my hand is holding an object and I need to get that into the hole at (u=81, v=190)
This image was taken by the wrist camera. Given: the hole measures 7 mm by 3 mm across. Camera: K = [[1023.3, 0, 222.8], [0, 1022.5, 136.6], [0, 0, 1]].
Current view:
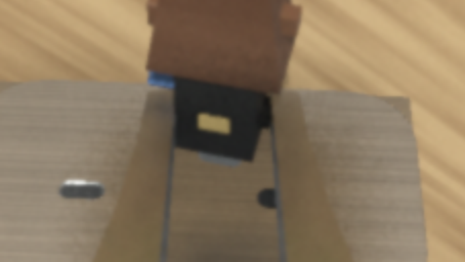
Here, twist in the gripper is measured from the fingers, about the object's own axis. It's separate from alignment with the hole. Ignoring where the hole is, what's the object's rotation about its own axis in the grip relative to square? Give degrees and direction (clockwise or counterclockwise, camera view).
14° clockwise
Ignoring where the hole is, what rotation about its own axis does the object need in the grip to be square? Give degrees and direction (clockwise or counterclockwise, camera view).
14° counterclockwise
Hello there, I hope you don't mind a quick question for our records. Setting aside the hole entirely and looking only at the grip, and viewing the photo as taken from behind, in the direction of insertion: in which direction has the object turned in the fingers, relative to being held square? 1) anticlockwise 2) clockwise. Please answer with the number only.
2
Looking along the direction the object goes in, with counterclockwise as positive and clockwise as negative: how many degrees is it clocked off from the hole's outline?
-10°
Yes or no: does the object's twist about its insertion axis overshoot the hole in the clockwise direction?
Yes
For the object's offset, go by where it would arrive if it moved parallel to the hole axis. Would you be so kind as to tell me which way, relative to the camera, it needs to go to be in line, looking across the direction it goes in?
Away from the camera
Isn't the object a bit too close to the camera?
Yes
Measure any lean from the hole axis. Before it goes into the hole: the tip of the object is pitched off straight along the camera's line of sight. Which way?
Away from the lens
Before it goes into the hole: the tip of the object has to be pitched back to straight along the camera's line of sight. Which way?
Toward the lens
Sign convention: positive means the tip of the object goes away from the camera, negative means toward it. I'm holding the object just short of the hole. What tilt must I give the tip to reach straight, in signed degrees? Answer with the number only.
-3
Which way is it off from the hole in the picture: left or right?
Right
